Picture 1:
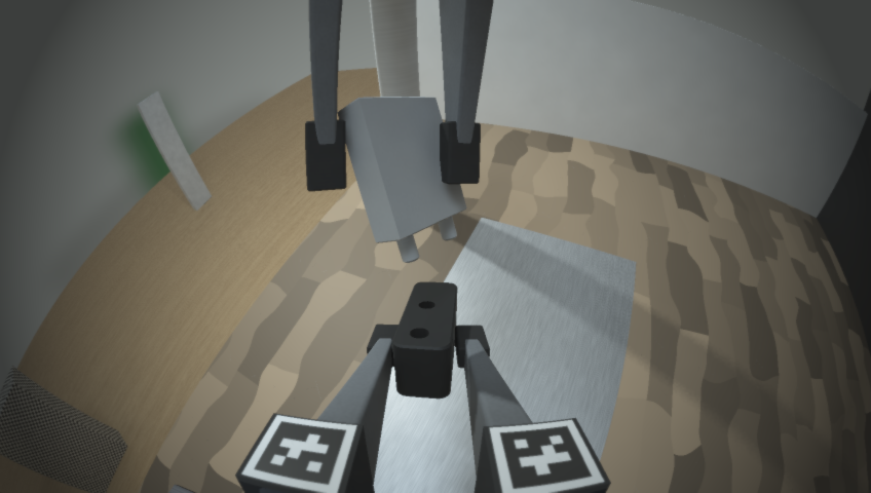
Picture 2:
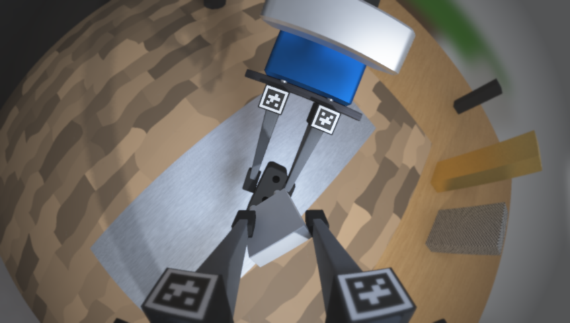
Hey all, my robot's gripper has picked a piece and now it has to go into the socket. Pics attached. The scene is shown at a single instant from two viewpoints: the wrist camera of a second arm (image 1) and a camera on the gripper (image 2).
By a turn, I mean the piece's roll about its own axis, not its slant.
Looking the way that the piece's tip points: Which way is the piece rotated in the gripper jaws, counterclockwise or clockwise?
Counterclockwise
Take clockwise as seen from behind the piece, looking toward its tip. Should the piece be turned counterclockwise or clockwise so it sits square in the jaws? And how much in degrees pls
Clockwise, 29 degrees
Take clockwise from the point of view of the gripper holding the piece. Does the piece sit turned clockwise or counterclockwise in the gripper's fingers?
Counterclockwise
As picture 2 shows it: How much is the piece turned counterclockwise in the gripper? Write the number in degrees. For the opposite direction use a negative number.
29
